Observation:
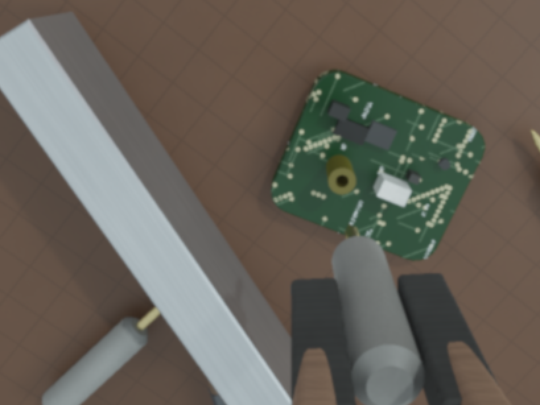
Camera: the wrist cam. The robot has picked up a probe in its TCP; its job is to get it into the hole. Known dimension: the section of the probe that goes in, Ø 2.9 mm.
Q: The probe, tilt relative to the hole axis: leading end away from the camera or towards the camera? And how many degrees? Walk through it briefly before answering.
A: Leading end at (349, 224)
50 mm back along its center line: (380, 350)
If it were straight, that would be at (380, 352)
The difference has a component of 1.5 px towards the camera
At about 5.84 px/mm, that's 1.5 / 5.84 = 0.3 mm
Its tail end leans asin(0.3 / 50) = 0° that way
Final answer: 0°
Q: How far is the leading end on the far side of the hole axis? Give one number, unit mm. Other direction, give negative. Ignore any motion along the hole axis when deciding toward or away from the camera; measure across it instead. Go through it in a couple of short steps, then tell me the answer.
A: Leading end at (349, 224), hole at (342, 181)
Gap along the axis ≈ 30.9 mm
Pushed straight in, it lands at (339, 181)
Its miss has a component of 0.8 px towards the camera
Scale that way ≈ 3.42 px/mm
Offset = 0.8 / 3.42 = 0.2 mm
Final answer: -0.2
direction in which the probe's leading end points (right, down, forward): [-0.02, -0.22, 0.98]
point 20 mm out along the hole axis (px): (348, 207)
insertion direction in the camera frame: [-0.02, -0.22, 0.97]
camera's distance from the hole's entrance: 17.6 cm
